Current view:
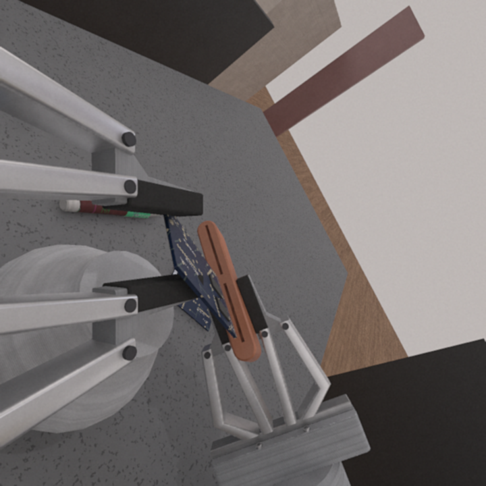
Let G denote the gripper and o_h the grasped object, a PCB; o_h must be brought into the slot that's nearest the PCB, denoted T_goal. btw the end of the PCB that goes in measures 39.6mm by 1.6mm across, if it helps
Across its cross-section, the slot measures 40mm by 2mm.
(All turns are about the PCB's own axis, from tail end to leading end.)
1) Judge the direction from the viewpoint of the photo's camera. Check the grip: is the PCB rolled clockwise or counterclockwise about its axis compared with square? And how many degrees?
Counterclockwise, 32°
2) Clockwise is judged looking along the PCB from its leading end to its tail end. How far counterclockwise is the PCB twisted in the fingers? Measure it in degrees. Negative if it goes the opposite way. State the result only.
-32
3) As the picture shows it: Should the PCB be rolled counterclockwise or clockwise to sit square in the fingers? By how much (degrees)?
Clockwise, 32°
